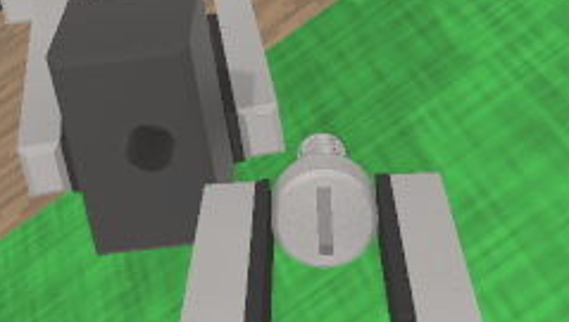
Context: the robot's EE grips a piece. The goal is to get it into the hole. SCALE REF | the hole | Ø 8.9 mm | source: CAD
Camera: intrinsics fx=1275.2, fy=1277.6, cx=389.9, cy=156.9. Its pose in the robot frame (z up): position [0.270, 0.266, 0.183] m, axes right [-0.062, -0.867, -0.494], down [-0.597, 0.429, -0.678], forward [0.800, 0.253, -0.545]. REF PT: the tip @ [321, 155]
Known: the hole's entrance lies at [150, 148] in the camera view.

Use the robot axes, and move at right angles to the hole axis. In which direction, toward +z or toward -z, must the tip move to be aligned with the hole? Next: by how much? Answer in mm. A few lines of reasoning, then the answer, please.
Move to the right ≈ -27.7 mm, along [-0.02, -0.79, -0.62]
Move away from the viewer ≈ 5.9 mm, along [-0.11, 0.62, -0.78]
z: -27.7 × -0.62 + 5.9 × -0.78 = 12.6 mm
Final answer: +z, 12.6 mm
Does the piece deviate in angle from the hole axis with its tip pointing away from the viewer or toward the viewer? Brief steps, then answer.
Tip at [321, 155]
20 mm back along its center line: [324, 203]
If it were straight, that would be at [322, 224]
The difference has a component of 19.8 px toward the viewer
At about 5.75 px/mm, that's 19.8 / 5.75 = 3.4 mm
Its rear end leans asin(3.4 / 20) = 10° that way, so its tip points away from the viewer
Final answer: away
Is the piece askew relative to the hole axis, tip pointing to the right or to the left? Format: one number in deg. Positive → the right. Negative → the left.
1
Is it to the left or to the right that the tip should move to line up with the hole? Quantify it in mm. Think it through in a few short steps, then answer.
Tip at [321, 155], hole at [150, 148]
Gap along the axis ≈ 7.0 mm
Pushed straight in, it lands at [321, 134]
Its miss has a component of 168.6 px to the right
Scale that way ≈ 6.09 px/mm
Offset = 168.6 / 6.09 = 27.7 mm
Final answer: left, 27.7 mm
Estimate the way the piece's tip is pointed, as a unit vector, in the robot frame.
[0.96, 0.15, -0.24]
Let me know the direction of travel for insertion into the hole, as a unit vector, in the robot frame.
[0.99, 0.05, -0.10]
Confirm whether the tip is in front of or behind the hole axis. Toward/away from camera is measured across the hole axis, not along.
in front
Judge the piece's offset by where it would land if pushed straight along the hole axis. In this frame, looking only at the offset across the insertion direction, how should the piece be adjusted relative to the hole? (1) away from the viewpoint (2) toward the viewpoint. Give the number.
1
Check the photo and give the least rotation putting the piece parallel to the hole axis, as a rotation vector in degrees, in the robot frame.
[0, -8, -6]
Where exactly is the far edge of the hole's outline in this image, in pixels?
[148, 171]
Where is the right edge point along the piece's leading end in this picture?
[345, 157]
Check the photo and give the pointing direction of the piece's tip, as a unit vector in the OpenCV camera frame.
[-0.07, -0.35, 0.93]
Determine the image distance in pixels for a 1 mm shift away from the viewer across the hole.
5.2
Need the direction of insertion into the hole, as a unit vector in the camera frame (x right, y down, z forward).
[-0.06, -0.51, 0.86]
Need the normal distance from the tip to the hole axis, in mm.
28.3 mm
